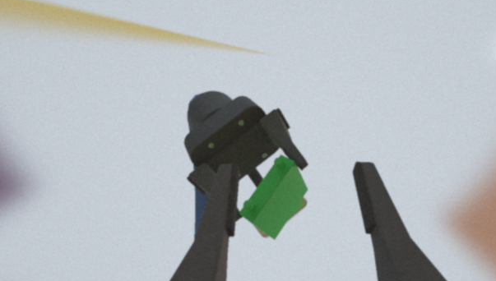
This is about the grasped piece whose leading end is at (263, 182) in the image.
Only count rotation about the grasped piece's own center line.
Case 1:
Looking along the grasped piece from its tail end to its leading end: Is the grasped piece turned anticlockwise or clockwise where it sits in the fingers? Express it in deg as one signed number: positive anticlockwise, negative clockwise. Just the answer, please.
-19.3
